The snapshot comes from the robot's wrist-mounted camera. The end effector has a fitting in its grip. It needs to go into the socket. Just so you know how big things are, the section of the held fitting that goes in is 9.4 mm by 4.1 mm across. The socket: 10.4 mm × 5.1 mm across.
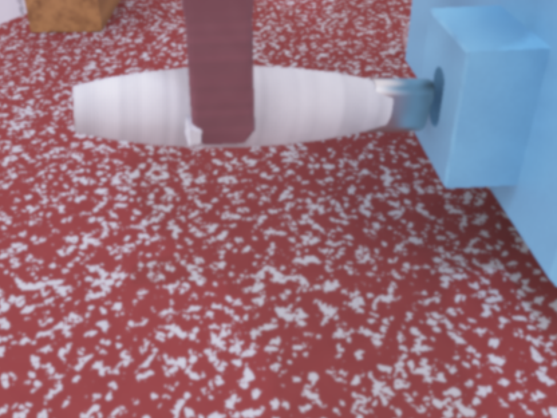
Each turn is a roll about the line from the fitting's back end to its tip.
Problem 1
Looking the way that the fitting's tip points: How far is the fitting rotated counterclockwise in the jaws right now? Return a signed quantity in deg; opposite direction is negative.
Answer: -9
